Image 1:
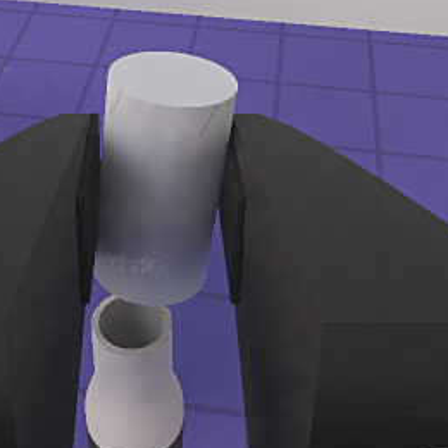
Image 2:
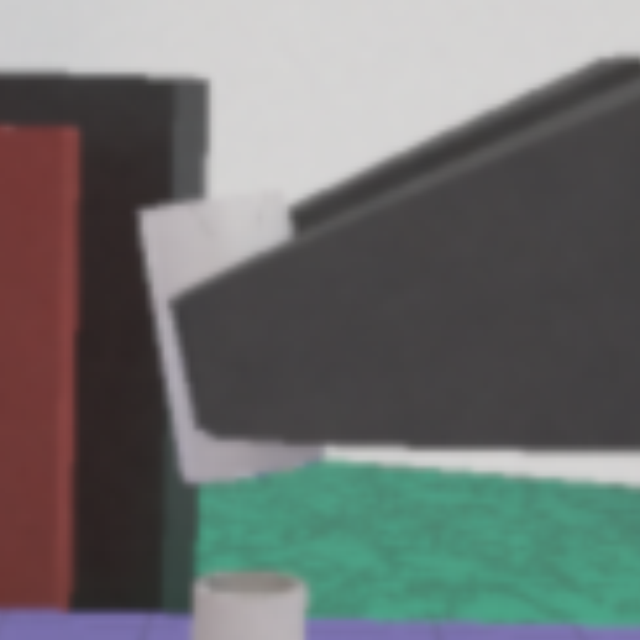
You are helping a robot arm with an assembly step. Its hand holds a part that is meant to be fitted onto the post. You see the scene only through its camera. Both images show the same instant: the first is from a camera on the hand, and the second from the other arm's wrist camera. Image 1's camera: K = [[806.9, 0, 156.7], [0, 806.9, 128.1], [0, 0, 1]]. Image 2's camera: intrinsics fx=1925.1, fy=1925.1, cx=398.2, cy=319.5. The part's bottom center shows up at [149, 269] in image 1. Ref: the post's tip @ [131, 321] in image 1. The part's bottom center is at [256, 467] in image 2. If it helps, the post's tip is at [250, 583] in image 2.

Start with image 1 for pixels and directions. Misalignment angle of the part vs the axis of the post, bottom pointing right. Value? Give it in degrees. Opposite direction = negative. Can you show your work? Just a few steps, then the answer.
Bottom at [149, 269]
30 mm back along its center line: [172, 85]
If it were straight, that would be at [147, 106]
The difference has a component of 26.0 px right
At about 7.87 px/mm, that's 26.0 / 7.87 = 3.3 mm
Its rear end leans asin(3.3 / 30) = 6° that way, so its bottom points left
Answer: -6
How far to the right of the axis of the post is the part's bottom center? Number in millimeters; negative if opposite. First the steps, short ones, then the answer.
Bottom at [149, 269], post at [131, 321]
Gap along the axis ≈ 12.9 mm
Pushed straight on, it lands at [149, 324]
Its miss has a component of 17.7 px right
Scale that way ≈ 6.35 px/mm
Offset = 17.7 / 6.35 = 2.8 mm
Answer: +2.8
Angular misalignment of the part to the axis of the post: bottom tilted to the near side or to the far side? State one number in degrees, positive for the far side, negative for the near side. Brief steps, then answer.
If it were straight, the part would be seen about 42° from end-on
It's seen about 52° from end-on
Its rear end leans 52 - 42 = 10° to the far side, so its bottom points to the near side
Answer: -10
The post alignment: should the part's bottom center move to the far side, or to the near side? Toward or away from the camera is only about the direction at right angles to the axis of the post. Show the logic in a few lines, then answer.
Image 1: bottom at [149, 269], post at [131, 321]
Image 2: bottom at [256, 467], post at [250, 583]
Let g be the gap along the axis, d the offset away from image 1's camera, and s the offset to the right in image 1
s ≈ 2.8 mm
In image 1 it looks 7.4 mm out along the axis: 0.62 g + 0.79 d - 0.01 s = 7.4
In image 2 it looks 13.2 mm out along the axis: 0.97 g - 0.04 d + 0.24 s = 13.2
Solving: g = 12.9 mm, d = -0.7 mm
Answer: far side
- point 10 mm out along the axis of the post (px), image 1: [130, 279]
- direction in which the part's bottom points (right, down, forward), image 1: [-0.10, 0.88, 0.47]
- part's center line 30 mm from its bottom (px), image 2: [213, 211]
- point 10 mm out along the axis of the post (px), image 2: [252, 497]
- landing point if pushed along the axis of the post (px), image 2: [252, 577]
